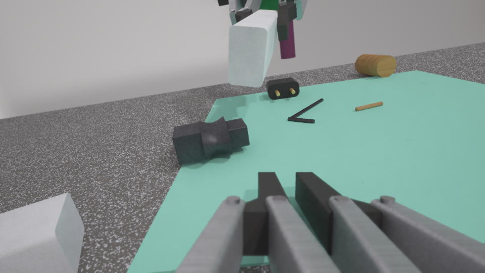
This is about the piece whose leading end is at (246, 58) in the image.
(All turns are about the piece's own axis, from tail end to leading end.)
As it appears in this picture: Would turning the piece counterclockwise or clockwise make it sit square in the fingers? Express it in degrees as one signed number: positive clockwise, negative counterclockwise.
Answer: -13.0
